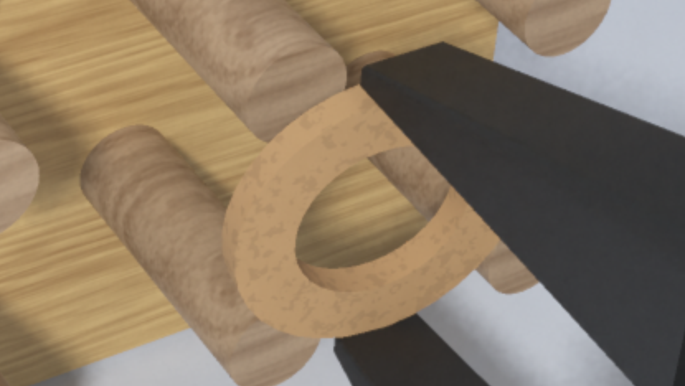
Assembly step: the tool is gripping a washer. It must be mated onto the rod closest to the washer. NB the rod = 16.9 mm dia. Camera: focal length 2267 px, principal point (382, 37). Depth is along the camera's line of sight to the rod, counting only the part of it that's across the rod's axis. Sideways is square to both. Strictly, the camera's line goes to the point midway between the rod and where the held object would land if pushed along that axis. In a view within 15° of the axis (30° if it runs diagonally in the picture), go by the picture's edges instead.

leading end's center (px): (368, 197)
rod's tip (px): (296, 95)
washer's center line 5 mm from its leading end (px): (382, 219)
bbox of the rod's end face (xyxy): [246, 45, 346, 143]
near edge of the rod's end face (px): (269, 66)
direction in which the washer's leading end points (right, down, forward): [-0.42, -0.60, 0.68]
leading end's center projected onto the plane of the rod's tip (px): (332, 159)
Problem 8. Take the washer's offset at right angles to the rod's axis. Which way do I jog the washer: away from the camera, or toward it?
toward
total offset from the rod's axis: 16.2 mm
